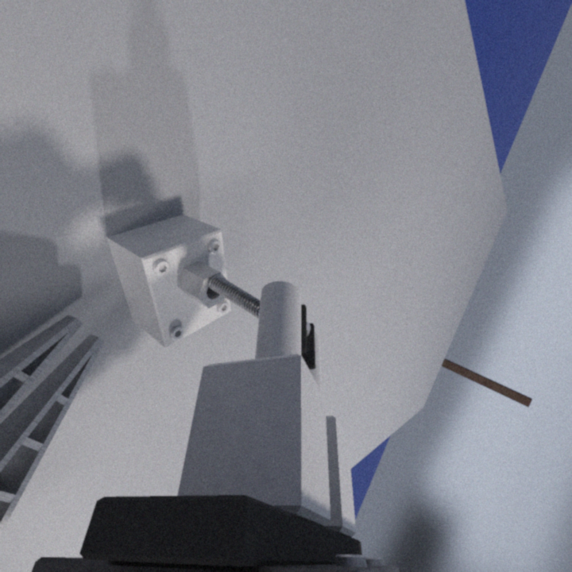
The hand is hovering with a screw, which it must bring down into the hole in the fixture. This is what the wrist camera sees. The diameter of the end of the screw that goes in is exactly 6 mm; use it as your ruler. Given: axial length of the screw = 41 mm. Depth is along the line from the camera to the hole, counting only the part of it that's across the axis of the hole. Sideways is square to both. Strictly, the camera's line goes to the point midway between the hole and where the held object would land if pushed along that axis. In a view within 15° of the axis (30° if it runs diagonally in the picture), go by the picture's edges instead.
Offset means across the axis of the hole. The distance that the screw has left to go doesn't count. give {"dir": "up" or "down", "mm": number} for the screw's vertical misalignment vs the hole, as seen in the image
{"dir": "up", "mm": 2.8}

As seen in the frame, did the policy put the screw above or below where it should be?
Above

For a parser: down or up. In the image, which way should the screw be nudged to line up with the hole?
down

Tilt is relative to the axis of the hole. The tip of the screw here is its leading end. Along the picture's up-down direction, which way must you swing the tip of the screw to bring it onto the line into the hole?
Downward

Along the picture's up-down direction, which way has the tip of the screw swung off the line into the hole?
Upward

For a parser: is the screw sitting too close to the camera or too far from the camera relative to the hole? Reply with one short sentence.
It is too close to the camera.

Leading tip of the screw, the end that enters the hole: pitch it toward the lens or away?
Away
